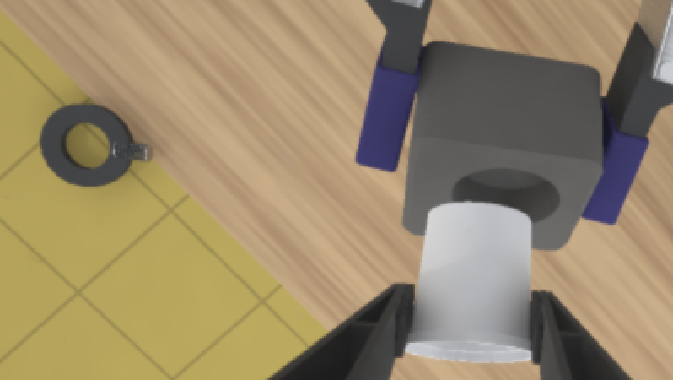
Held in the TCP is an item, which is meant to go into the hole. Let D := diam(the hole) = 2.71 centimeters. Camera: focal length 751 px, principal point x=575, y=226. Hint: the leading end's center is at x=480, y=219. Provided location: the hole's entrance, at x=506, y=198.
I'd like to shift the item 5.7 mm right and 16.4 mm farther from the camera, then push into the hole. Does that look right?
Not yet. Tilt the item's tail end 12° closer to the camera, pivoting on its leading end. Then make that move, and guide it straight in.
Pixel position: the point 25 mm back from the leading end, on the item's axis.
x=470, y=333
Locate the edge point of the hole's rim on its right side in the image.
x=560, y=202
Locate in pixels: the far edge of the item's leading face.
x=480, y=234
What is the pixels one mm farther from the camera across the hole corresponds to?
2.1
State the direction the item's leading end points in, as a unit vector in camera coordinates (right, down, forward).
[0.04, -0.95, 0.31]
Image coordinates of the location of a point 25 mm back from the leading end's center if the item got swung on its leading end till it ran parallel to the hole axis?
x=472, y=326
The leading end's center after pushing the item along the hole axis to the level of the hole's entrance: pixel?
x=484, y=159
